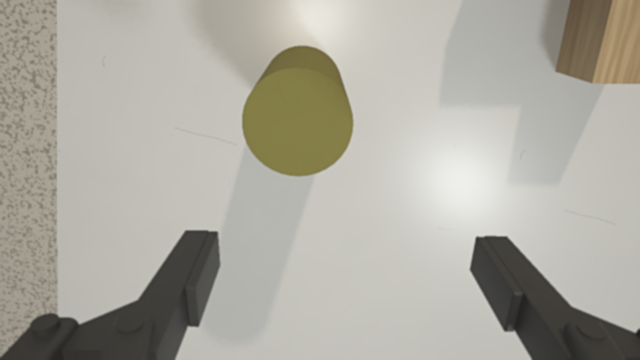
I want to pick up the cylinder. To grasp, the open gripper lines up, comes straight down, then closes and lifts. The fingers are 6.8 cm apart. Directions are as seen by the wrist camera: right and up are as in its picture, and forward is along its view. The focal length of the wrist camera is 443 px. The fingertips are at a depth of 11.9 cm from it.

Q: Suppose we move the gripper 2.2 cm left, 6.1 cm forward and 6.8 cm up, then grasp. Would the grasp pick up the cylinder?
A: No

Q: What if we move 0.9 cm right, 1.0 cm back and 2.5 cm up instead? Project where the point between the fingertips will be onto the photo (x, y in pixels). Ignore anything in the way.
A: (384, 154)
